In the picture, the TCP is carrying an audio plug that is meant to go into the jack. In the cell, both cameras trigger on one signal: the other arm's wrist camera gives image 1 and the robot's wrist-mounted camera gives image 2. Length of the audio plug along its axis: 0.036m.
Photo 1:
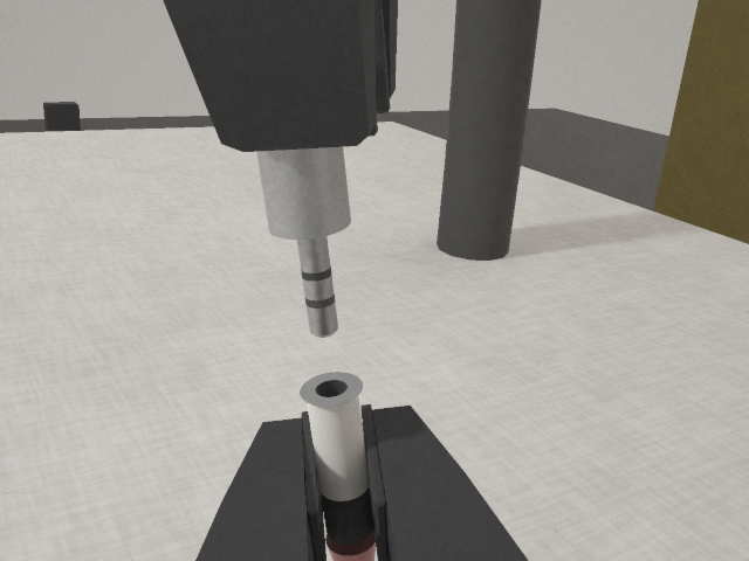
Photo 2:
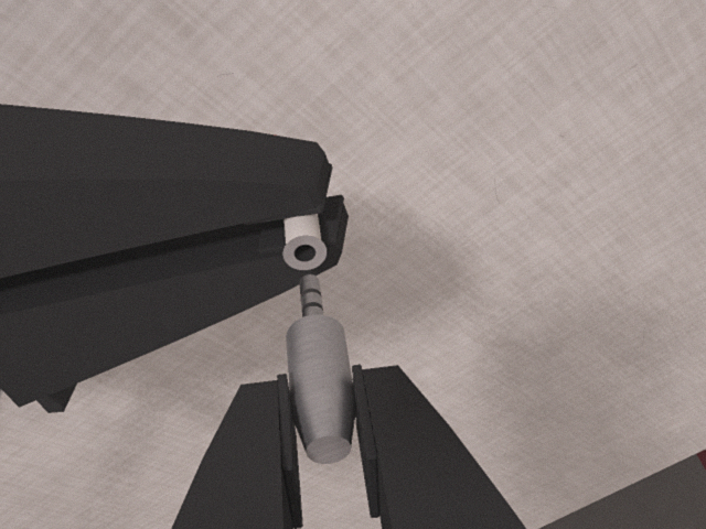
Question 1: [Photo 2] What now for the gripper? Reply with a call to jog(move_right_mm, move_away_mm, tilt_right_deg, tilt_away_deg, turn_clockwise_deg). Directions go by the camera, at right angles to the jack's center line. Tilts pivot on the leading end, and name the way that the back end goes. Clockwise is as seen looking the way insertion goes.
jog(-0.2, 0.0, 0, 0, 0)
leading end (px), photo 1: [324, 332]
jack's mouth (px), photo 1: [331, 388]
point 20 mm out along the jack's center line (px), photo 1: [311, 240]
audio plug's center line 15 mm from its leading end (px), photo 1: [308, 216]
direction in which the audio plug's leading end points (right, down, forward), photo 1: [0.09, 0.91, 0.40]
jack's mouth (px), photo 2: [304, 253]
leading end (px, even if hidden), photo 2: [309, 280]
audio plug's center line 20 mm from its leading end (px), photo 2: [318, 363]
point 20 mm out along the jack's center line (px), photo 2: [313, 328]
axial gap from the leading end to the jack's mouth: 7.9 mm
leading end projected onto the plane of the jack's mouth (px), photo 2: [305, 253]
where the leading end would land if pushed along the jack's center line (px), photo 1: [332, 388]
